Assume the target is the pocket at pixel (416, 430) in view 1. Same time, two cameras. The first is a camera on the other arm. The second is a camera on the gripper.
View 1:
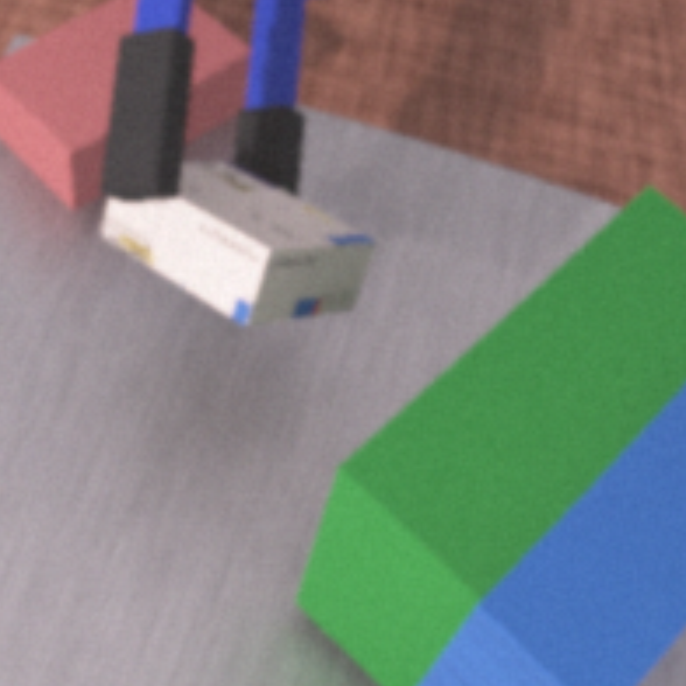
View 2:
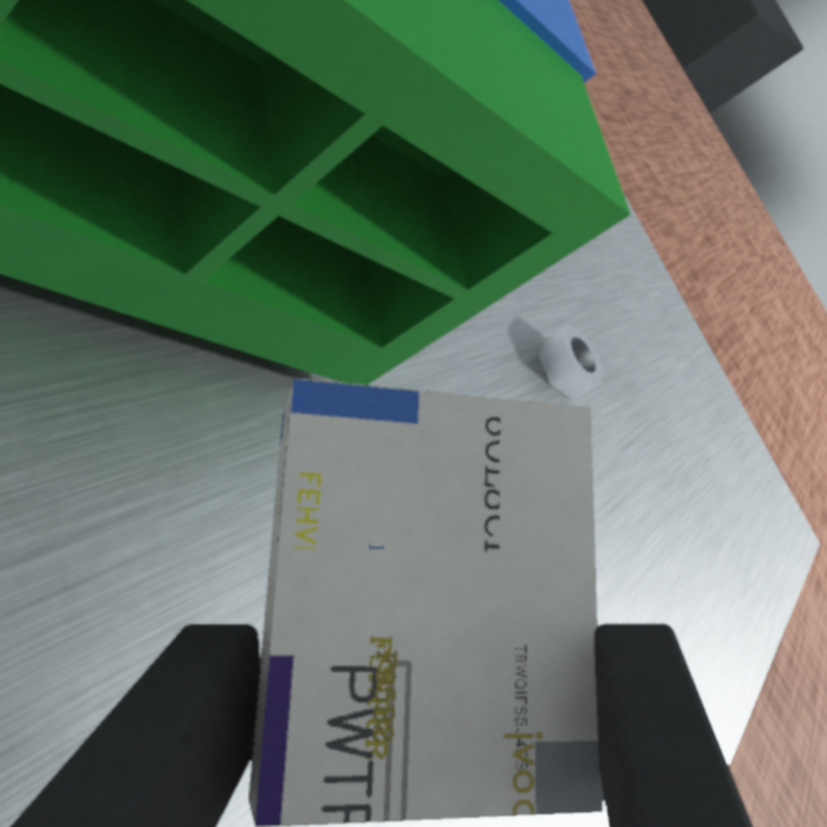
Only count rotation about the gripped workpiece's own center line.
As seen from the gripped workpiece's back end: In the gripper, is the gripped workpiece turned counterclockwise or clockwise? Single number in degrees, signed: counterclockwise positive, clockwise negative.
-20

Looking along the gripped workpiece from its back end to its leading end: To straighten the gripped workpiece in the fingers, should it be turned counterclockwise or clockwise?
Counterclockwise
